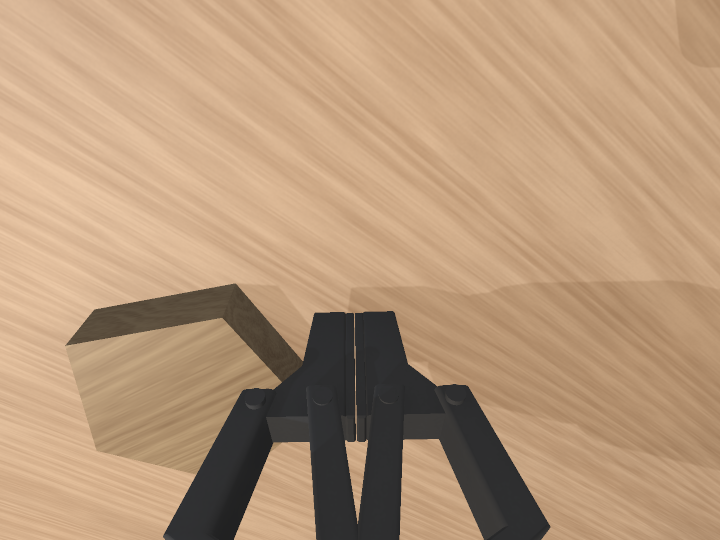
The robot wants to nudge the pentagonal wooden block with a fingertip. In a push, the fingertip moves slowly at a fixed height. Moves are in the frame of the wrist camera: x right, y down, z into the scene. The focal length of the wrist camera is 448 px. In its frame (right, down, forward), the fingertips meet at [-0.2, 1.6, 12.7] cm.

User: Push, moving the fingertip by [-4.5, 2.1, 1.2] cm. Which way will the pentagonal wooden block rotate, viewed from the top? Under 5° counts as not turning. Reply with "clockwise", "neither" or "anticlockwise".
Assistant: neither

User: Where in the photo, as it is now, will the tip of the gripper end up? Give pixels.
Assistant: [211, 388]

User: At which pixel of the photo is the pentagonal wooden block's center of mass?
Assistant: [196, 388]

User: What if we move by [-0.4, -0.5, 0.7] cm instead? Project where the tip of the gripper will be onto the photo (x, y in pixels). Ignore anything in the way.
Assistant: [340, 305]

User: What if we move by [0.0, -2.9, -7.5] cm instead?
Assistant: [346, 158]
